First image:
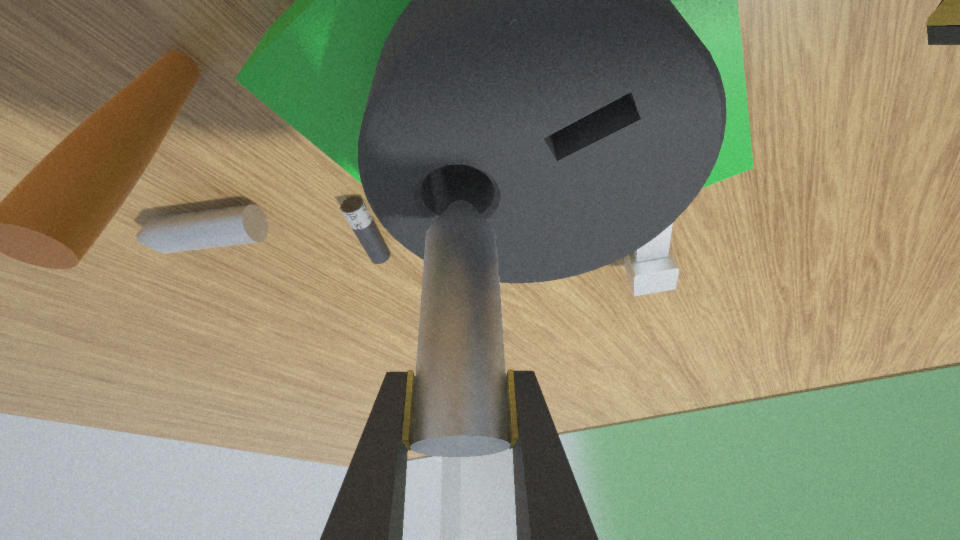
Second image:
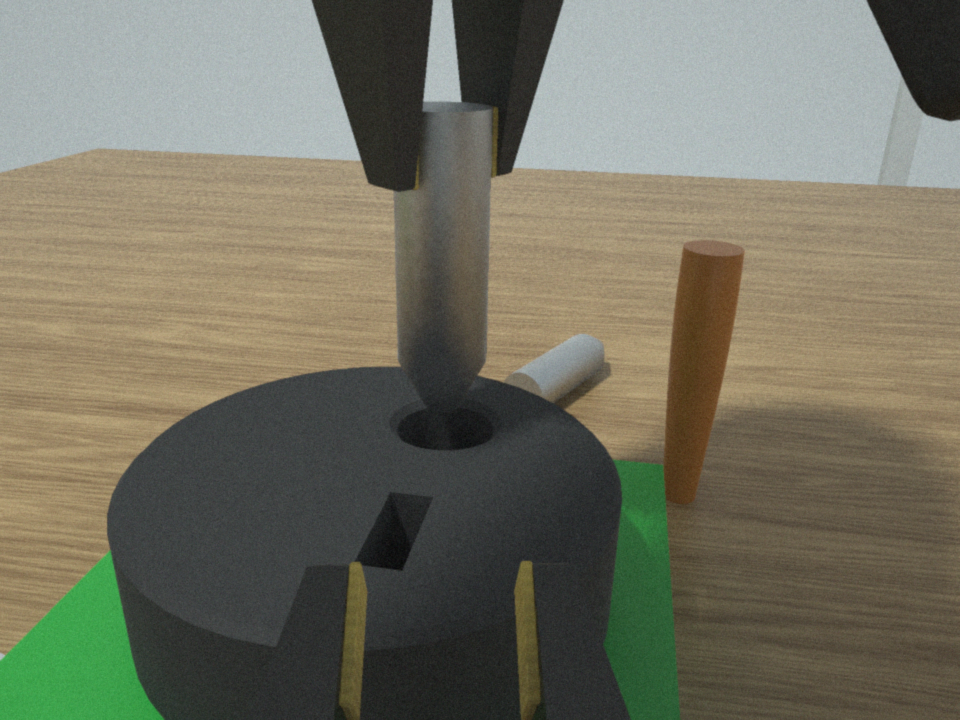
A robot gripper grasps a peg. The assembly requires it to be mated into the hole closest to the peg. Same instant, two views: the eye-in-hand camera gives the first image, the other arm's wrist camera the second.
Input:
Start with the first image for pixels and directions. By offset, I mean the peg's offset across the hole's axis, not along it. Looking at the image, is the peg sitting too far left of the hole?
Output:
No
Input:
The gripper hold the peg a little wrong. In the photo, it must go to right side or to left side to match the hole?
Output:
Left side
